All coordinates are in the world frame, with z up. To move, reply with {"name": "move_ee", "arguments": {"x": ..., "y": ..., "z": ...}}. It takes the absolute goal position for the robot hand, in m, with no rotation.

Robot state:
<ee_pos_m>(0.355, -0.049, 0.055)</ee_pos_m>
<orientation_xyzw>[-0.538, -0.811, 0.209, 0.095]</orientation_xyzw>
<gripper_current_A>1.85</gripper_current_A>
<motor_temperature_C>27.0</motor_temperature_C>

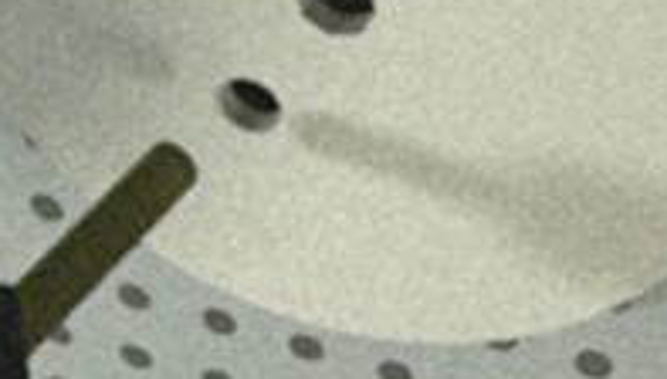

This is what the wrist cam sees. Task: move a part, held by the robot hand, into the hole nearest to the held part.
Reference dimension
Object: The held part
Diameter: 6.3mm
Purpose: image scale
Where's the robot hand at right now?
(0.355, -0.049, 0.055)
